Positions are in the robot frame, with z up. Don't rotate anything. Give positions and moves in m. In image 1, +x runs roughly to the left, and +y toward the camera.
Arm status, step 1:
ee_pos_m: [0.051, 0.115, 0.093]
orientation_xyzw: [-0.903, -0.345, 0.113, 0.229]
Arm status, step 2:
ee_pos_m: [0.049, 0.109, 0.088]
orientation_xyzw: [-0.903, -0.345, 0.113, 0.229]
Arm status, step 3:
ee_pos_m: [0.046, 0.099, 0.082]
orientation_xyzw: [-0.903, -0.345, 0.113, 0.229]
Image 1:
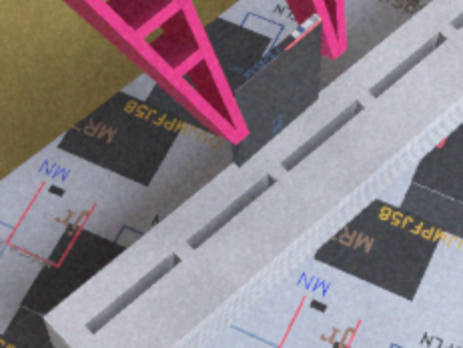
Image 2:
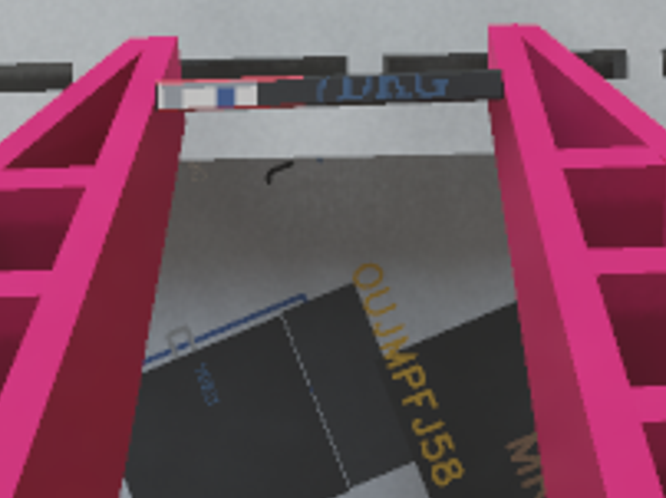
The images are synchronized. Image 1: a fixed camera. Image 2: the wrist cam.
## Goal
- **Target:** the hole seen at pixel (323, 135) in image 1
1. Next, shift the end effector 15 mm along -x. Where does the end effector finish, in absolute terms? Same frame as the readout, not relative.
[0.031, 0.099, 0.082]
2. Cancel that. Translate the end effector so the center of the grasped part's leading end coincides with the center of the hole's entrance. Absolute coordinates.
[0.035, 0.092, 0.068]
